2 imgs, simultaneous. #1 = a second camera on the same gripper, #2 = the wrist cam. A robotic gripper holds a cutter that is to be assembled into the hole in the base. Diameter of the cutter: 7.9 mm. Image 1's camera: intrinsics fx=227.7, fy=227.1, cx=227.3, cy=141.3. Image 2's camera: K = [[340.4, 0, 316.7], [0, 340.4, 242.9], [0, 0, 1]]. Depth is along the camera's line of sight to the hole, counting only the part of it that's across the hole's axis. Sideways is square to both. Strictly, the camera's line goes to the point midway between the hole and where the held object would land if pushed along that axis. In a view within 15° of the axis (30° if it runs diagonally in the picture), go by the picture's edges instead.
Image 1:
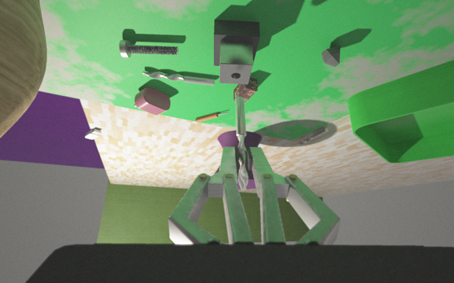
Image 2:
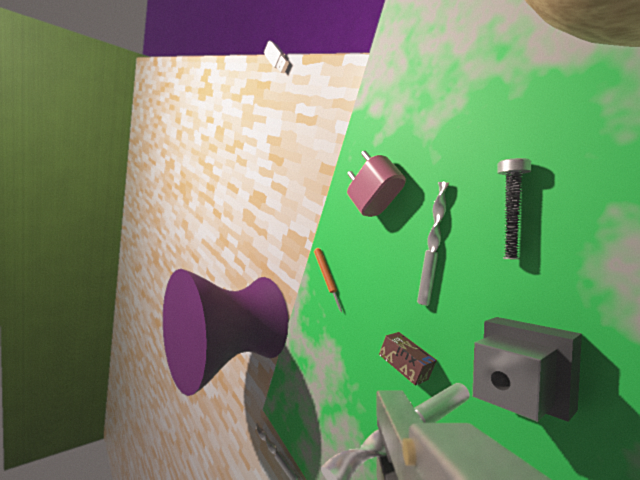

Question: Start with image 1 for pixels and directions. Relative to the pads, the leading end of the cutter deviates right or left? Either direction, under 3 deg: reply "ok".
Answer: ok
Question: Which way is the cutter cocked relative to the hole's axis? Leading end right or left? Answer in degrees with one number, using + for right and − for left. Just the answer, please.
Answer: -2
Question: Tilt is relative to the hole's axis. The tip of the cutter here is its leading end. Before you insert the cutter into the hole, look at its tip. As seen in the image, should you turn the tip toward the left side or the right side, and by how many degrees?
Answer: The right side, 2 degrees
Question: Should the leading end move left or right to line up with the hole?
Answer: left
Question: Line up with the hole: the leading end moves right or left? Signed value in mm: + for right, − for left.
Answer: -3
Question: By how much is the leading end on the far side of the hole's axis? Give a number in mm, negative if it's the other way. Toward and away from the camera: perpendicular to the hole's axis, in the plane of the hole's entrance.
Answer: 10
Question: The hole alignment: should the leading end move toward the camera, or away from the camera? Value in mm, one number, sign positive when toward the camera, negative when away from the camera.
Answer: 10
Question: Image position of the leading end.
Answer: (239, 98)
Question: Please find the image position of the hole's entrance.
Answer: (236, 75)
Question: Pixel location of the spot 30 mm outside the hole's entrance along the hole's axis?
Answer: (236, 106)
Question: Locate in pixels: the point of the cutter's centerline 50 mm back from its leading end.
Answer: (242, 153)
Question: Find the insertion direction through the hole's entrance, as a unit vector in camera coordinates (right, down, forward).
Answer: [0.01, -0.94, 0.34]
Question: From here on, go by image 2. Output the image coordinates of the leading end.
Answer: (461, 391)
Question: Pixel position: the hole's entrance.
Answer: (500, 380)
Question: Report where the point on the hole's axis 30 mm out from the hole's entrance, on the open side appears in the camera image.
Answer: (469, 400)
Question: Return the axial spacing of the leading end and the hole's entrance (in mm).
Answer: 16 mm
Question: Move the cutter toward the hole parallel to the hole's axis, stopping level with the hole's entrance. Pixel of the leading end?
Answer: (478, 382)
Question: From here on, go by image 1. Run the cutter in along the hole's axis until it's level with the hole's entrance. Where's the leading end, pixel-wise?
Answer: (239, 82)
